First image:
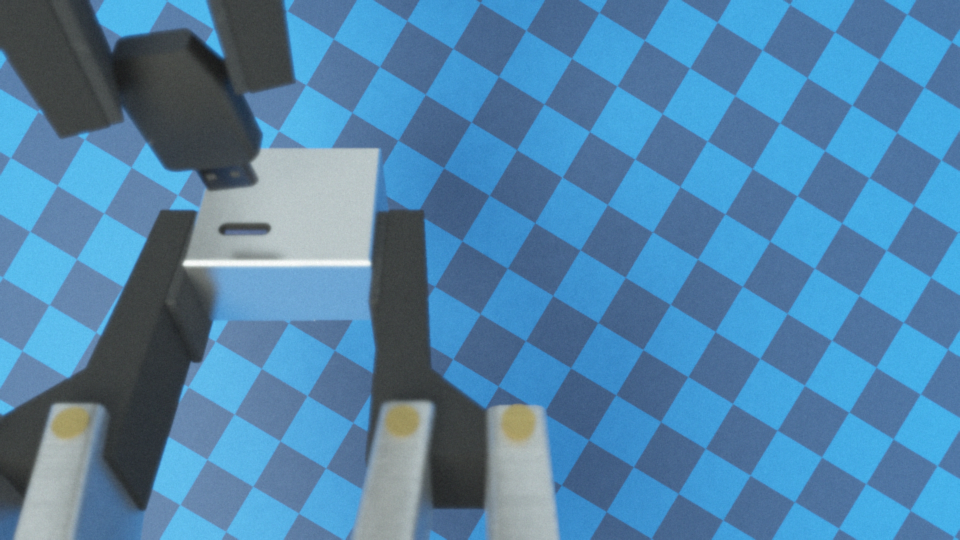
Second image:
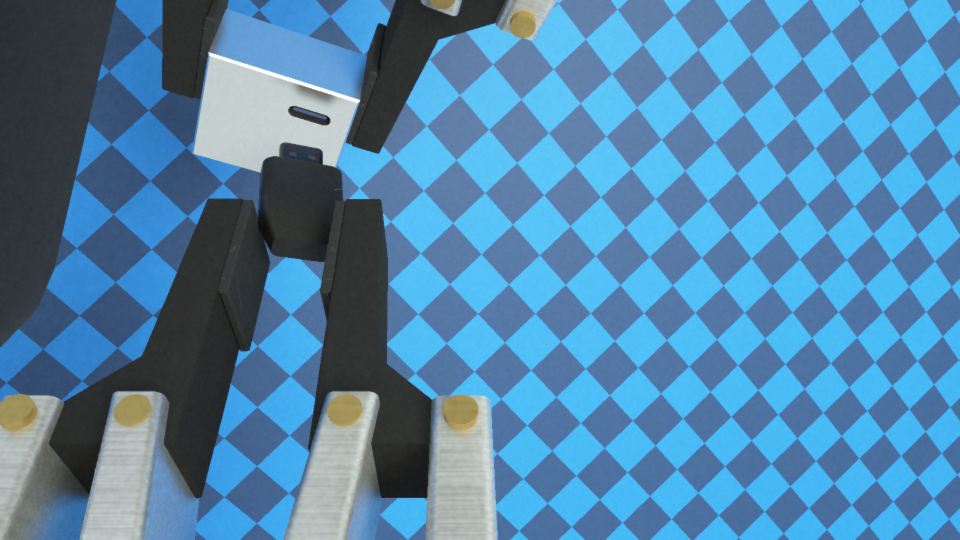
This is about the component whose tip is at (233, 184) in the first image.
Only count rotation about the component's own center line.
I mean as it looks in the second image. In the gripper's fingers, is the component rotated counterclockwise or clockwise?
clockwise

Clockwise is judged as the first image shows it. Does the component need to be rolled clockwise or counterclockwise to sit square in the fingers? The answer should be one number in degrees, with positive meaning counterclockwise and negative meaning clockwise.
20

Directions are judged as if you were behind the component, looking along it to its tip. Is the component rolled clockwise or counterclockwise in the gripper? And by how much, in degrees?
clockwise, 20°

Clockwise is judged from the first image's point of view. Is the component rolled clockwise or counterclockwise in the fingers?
clockwise
